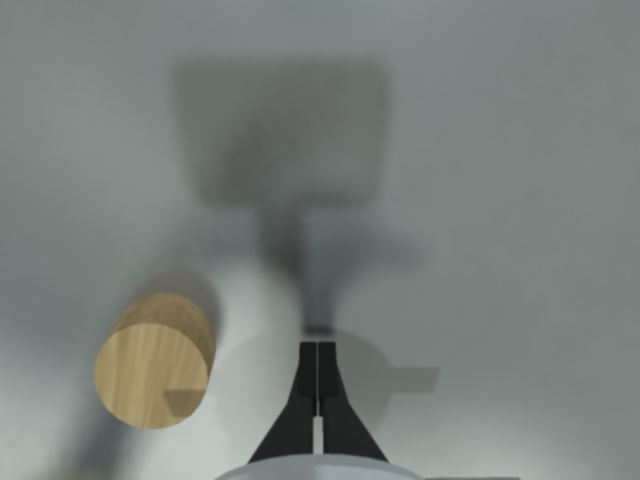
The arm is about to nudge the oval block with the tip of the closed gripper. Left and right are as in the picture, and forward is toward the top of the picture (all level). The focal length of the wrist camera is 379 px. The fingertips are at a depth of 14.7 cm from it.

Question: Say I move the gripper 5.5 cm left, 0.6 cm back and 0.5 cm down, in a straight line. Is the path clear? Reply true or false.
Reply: false

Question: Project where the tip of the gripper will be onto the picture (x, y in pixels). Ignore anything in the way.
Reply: (182, 353)

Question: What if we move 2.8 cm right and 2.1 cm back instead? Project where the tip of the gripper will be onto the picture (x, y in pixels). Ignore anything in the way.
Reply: (384, 384)

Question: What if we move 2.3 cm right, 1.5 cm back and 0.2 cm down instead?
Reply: (373, 371)

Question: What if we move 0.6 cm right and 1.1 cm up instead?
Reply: (333, 376)
